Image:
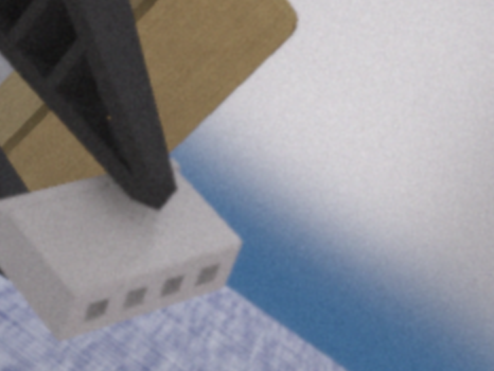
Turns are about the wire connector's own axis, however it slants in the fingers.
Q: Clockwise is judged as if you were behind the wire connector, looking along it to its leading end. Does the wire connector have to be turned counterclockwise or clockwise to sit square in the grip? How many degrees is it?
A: Counterclockwise, 32°
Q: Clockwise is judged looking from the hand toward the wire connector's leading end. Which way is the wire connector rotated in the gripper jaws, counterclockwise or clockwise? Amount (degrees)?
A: Clockwise, 32°
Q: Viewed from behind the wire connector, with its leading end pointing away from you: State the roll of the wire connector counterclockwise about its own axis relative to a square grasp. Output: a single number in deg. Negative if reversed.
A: -32
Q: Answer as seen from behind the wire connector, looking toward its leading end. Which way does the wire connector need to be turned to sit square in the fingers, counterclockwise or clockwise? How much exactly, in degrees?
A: Counterclockwise, 32°
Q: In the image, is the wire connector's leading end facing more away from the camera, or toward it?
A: Toward
